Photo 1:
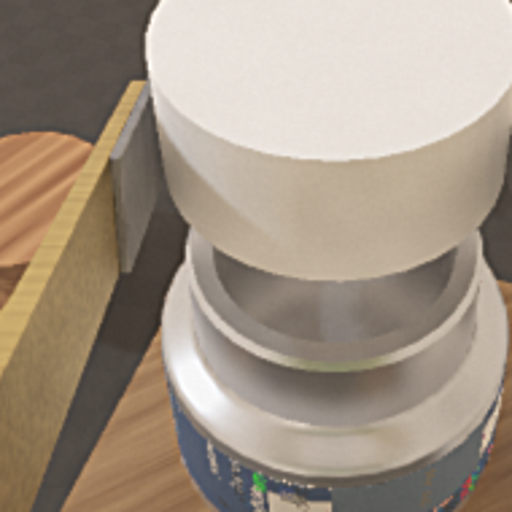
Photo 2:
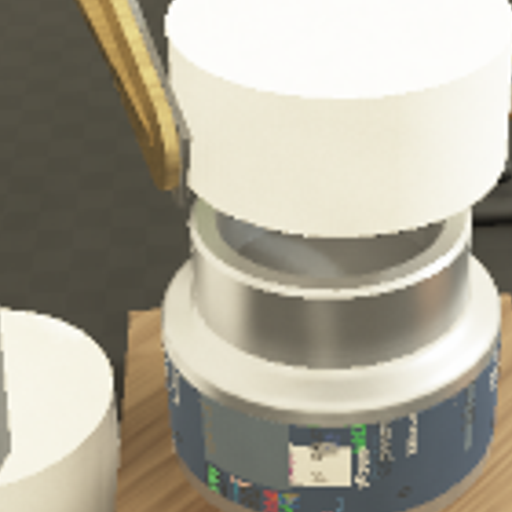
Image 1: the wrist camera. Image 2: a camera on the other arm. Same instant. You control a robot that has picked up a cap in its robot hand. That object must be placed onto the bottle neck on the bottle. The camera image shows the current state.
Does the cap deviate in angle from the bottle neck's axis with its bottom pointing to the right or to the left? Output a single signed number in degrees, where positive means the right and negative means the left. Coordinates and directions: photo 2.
0
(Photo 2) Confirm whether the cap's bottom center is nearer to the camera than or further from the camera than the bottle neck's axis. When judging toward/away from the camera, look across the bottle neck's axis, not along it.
nearer
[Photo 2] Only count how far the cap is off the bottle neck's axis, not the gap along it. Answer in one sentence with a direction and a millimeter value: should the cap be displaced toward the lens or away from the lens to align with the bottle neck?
It should be displaced 5.6 mm away from the lens.
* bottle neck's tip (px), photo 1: (334, 240)
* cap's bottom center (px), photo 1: (334, 147)
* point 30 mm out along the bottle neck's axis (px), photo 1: (333, 111)
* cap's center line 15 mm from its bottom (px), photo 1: (333, 79)
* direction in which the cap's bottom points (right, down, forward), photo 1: [0.02, 0.78, 0.63]
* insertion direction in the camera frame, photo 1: [0.01, 0.78, 0.63]
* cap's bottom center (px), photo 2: (341, 148)
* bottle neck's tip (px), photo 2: (330, 211)
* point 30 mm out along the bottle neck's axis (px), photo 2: (328, 63)
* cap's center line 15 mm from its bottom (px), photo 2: (341, 70)
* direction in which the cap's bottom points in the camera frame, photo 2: [-0.01, 0.82, 0.58]
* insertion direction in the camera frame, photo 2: [-0.01, 0.81, 0.58]
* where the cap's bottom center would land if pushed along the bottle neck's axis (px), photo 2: (342, 228)
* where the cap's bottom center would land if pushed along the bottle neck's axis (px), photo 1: (334, 215)
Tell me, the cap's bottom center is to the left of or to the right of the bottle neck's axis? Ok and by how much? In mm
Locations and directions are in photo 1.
0.1 mm right
